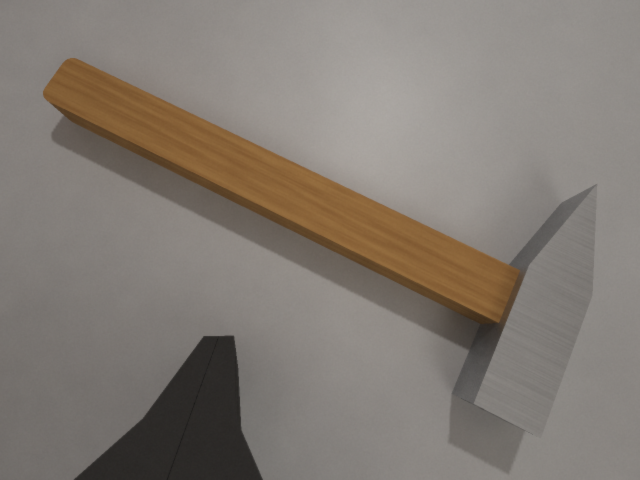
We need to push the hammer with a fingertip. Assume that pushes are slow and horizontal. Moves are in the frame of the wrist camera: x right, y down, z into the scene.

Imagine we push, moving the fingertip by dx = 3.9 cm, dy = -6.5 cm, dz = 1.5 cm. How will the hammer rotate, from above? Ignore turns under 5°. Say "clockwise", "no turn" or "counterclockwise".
clockwise
